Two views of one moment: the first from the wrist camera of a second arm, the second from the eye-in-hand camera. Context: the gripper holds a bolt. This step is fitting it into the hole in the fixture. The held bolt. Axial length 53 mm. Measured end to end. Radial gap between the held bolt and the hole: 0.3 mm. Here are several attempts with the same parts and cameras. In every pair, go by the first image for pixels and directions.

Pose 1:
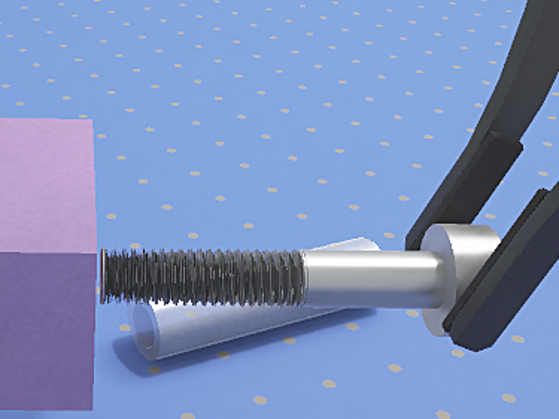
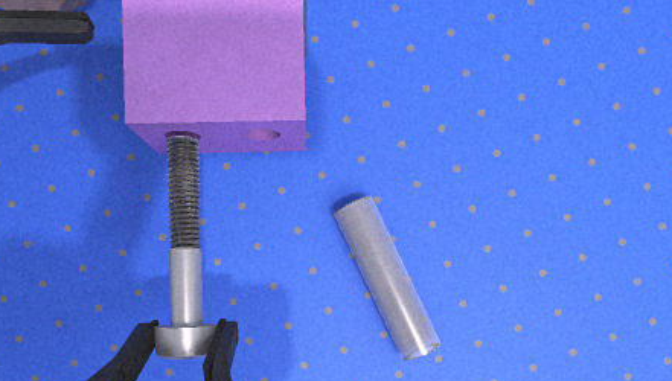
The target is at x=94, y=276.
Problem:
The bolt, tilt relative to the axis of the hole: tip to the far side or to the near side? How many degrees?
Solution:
0.0 degrees
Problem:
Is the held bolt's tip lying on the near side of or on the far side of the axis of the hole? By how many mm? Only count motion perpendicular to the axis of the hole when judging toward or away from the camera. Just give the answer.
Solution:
0 mm
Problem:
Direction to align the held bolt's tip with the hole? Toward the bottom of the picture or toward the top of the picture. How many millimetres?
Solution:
0 mm

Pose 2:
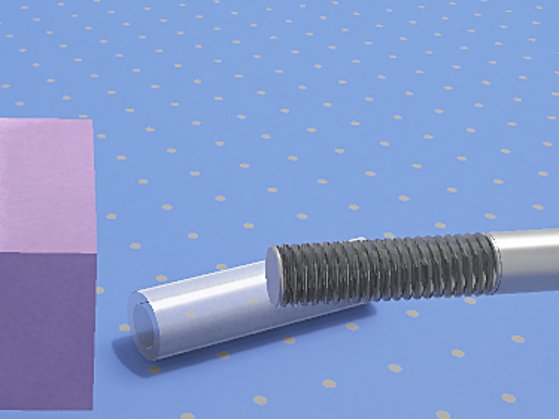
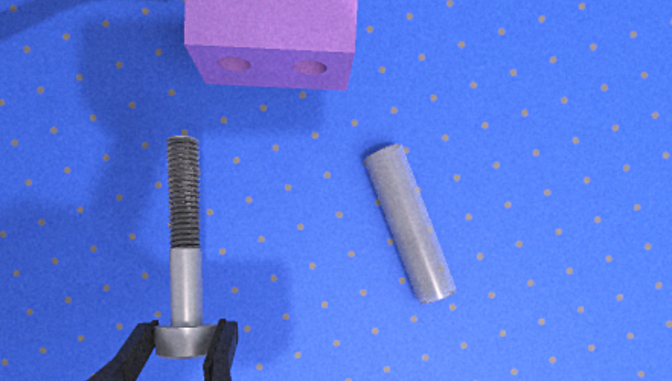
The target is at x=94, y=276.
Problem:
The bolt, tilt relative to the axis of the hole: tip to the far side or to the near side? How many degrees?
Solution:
Near side, 2.1 degrees
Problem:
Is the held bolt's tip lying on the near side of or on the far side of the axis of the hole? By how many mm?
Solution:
Near side, 13 mm
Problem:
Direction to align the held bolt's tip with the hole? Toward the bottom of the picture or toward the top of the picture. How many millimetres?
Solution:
0 mm

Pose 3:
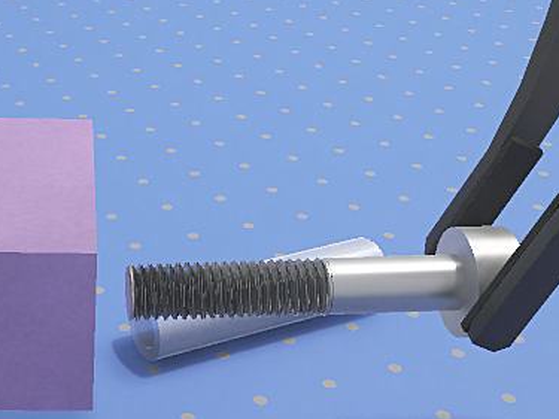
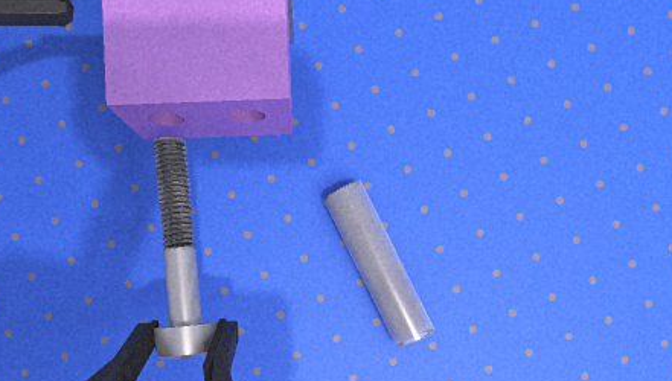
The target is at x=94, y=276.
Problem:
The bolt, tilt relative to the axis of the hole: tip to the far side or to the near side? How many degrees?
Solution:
Near side, 2.1 degrees
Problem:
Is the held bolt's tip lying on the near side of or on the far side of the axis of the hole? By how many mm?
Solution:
Far side, 1 mm
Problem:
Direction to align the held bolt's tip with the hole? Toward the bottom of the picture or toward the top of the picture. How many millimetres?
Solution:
Up, 2 mm

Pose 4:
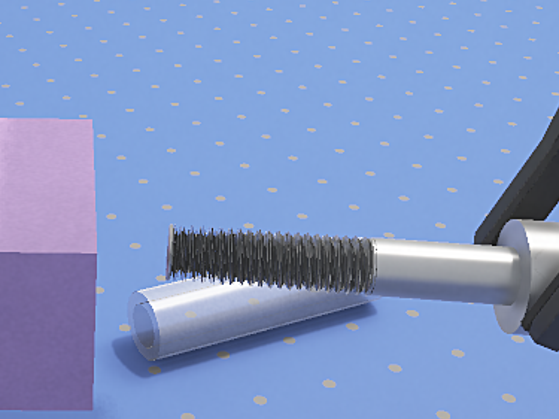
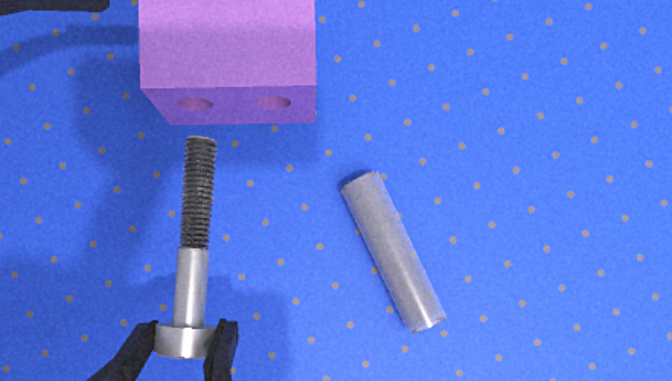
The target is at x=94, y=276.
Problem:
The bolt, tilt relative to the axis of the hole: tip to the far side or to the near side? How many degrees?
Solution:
Far side, 4.4 degrees
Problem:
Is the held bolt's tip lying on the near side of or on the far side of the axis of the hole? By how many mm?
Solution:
0 mm
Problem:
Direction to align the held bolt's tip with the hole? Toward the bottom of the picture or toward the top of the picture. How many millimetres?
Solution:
Down, 3 mm
